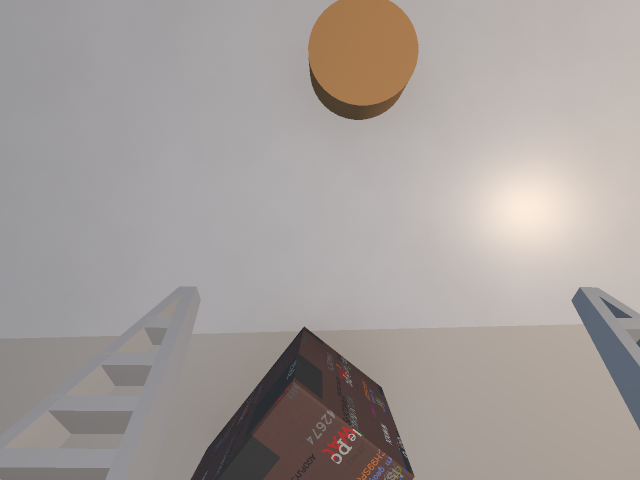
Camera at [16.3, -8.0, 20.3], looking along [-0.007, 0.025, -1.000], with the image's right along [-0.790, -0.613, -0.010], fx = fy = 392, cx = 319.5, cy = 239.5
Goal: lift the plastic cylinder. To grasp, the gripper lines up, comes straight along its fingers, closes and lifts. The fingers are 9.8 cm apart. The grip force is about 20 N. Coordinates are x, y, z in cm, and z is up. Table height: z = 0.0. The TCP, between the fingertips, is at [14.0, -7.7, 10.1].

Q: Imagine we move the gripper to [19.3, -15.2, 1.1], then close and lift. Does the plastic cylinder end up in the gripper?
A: Yes.

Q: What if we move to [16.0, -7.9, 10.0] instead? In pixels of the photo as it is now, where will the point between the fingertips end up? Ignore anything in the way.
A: [331, 241]

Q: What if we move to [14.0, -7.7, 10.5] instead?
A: [388, 296]

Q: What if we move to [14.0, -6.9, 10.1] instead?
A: [368, 315]
